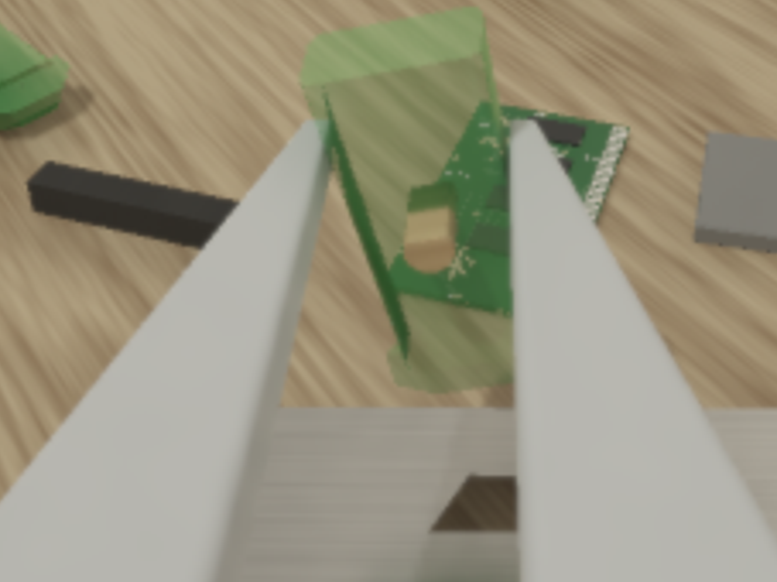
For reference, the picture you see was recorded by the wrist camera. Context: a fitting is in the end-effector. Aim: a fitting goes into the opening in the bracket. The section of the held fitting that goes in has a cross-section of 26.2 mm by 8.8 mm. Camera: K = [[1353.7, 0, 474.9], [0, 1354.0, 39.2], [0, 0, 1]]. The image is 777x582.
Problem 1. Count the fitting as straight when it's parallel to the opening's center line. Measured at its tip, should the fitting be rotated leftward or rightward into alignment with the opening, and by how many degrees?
Leftward, 12°
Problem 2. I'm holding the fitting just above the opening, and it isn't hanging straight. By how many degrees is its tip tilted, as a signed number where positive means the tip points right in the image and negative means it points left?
12°
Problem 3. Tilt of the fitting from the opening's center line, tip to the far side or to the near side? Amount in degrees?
Near side, 4 degrees
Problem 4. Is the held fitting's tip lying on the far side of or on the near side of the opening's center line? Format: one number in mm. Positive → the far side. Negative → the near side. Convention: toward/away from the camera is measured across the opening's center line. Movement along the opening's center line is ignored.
4
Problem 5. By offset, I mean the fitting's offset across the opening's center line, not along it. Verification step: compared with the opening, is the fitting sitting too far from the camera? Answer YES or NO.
YES
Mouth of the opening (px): (522, 503)
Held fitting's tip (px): (483, 376)
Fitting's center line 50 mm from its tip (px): (411, 115)
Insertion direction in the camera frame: [0.00, 0.85, 0.53]
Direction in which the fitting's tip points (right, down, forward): [0.21, 0.86, 0.46]
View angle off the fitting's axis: 49 degrees
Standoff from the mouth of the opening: 26 mm
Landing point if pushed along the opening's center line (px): (483, 485)
